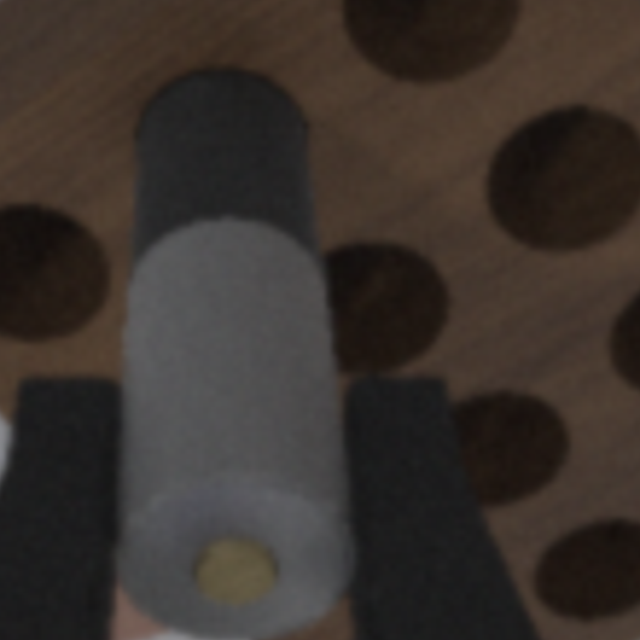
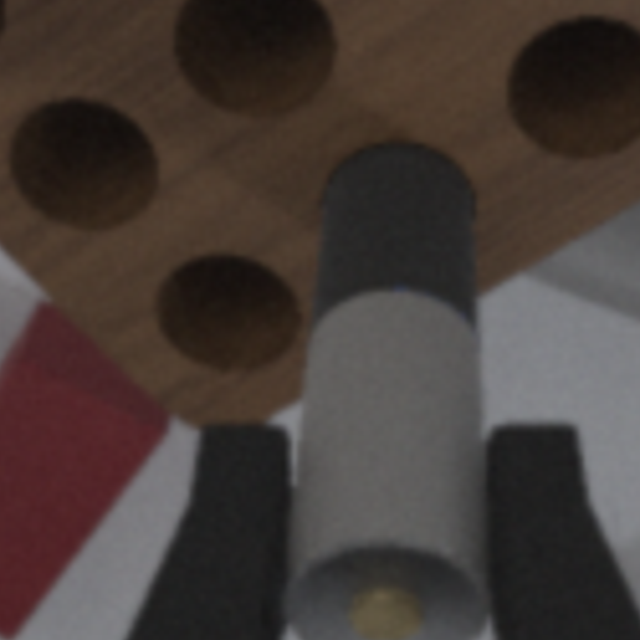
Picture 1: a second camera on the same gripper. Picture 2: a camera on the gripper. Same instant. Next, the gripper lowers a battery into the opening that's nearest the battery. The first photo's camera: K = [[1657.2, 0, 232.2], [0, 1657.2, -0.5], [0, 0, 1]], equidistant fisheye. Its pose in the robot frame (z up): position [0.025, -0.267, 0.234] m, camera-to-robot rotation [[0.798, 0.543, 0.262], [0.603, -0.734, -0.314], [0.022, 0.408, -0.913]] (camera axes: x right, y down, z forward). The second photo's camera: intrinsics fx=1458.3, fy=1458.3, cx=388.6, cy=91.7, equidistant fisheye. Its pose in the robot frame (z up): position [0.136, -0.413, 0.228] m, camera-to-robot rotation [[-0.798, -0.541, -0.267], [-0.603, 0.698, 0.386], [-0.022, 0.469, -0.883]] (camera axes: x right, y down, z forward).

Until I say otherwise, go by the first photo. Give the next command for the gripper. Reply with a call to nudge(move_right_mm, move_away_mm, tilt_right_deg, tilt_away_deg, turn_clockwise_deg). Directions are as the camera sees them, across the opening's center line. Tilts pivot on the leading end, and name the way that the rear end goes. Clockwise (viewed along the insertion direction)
nudge(0.0, 0.0, 0, 0, 0)
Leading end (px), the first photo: (222, 146)
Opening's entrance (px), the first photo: (221, 145)
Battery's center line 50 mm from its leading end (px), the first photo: (231, 440)
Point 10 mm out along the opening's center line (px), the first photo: (223, 192)
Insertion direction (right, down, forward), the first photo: [-0.02, -0.41, 0.91]
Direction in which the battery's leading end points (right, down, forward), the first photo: [-0.02, -0.41, 0.91]
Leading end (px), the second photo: (398, 208)
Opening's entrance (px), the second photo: (398, 208)
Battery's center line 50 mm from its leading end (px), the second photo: (390, 492)
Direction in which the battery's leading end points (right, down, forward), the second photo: [0.02, -0.47, 0.88]
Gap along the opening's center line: 0.2 mm
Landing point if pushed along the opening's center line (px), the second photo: (398, 208)
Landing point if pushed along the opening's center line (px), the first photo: (222, 145)

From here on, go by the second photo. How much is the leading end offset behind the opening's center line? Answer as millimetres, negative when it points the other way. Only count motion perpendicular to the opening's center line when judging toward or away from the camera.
0.0

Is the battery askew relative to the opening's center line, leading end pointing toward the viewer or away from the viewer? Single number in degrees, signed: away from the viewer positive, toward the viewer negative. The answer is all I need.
0

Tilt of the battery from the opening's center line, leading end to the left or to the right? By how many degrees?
0°

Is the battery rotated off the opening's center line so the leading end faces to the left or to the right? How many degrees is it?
0°
